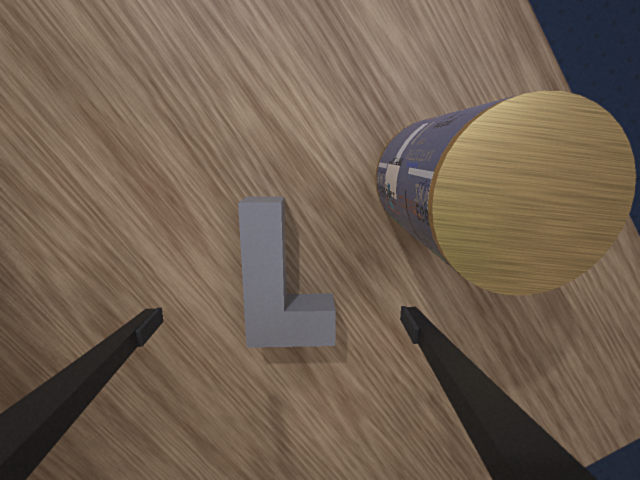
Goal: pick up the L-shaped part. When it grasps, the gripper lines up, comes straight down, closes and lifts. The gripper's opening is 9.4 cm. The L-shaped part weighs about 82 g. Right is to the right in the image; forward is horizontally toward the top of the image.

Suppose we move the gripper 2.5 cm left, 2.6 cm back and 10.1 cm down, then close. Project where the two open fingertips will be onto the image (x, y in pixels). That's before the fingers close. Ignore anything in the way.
(190, 282) and (326, 281)

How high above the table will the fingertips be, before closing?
0.4 cm

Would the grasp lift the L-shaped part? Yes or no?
Yes

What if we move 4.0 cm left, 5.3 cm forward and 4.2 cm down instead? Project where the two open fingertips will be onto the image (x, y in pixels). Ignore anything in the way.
(100, 170) and (301, 171)

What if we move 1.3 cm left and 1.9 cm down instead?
(150, 295) and (361, 294)
